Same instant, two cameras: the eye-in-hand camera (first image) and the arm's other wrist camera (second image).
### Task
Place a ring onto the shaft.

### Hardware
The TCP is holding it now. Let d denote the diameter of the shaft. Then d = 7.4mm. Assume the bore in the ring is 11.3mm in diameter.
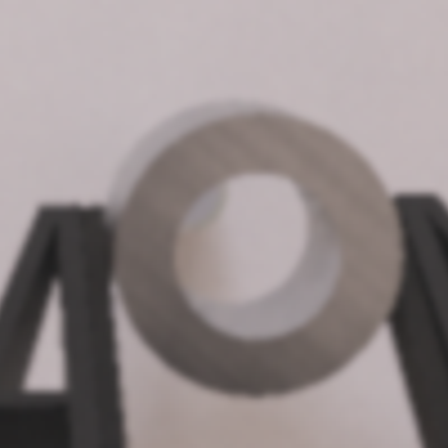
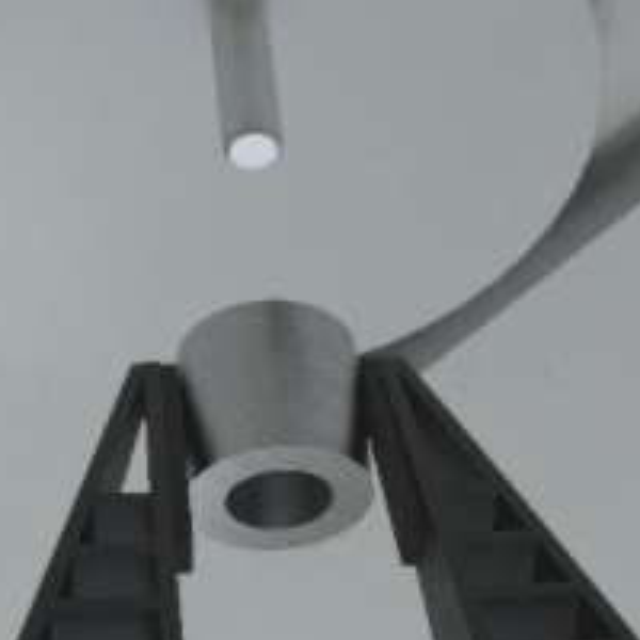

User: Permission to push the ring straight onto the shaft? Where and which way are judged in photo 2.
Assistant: Yes. It's lined up and straight, so slide it straight on.
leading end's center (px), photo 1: (232, 228)
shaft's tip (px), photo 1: (187, 191)
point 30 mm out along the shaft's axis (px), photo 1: (217, 226)
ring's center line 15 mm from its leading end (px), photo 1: (252, 250)
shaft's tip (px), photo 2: (253, 151)
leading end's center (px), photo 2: (265, 355)
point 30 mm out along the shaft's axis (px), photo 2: (274, 348)
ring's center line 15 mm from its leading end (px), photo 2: (276, 470)
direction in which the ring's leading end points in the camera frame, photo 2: [0.00, -0.82, 0.57]
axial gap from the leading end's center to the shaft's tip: 31.0 mm
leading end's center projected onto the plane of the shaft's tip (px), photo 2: (244, 150)
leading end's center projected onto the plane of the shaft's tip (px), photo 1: (199, 192)
